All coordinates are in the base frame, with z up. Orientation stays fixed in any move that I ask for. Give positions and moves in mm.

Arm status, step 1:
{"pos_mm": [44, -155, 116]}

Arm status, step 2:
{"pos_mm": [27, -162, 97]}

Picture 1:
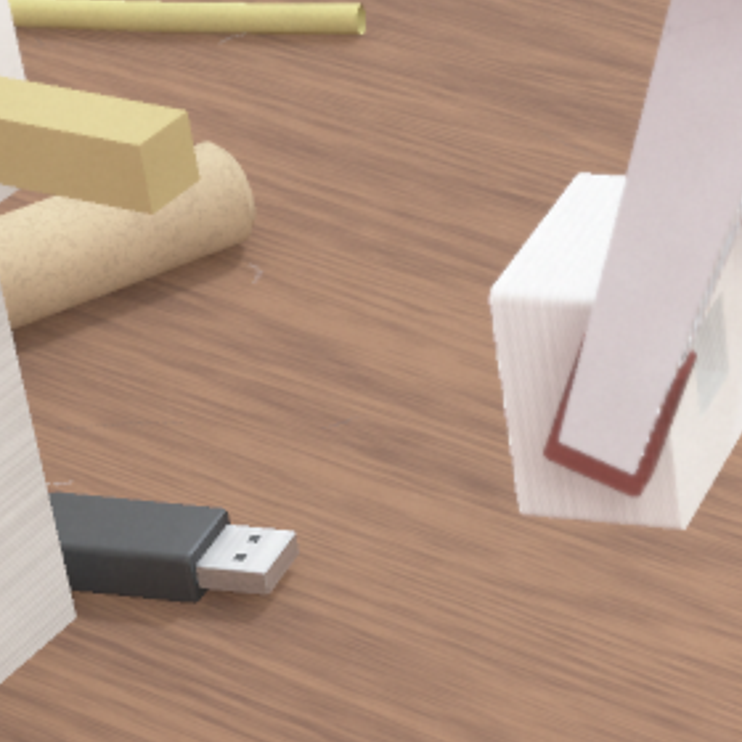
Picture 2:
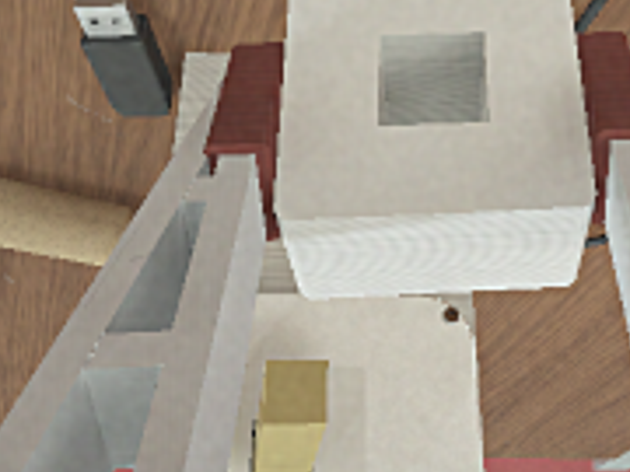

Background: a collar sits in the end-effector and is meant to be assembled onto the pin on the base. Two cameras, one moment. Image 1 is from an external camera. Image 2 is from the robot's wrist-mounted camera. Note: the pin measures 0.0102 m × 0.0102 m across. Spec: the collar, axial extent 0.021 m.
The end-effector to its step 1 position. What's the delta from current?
[17, 7, 19]
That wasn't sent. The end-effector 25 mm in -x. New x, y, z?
[2, -162, 97]
